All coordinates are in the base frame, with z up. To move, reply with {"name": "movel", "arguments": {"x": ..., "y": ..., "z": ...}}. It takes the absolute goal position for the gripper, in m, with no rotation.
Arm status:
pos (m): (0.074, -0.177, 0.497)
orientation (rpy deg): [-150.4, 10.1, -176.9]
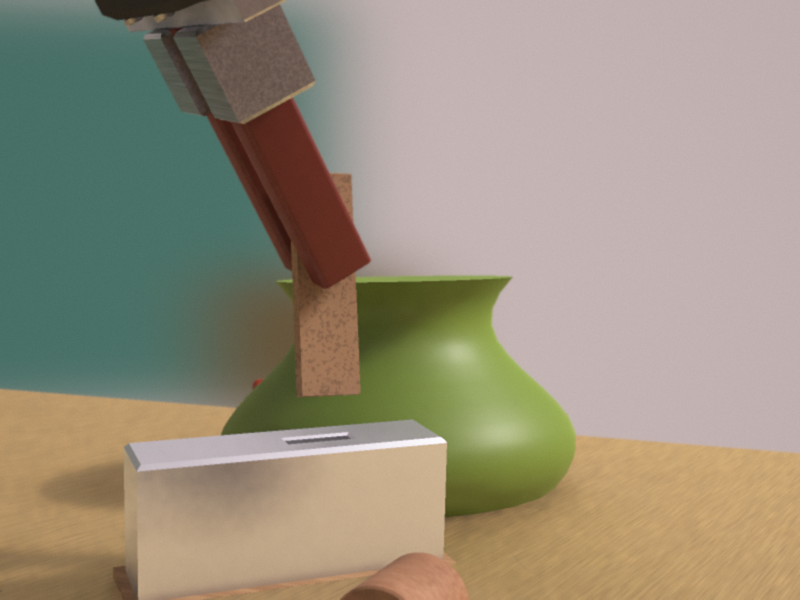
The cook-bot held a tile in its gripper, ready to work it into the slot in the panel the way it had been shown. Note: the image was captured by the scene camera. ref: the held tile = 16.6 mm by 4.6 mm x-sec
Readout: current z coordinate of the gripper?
0.497 m
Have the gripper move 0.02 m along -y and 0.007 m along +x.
{"name": "movel", "arguments": {"x": 0.081, "y": -0.197, "z": 0.497}}
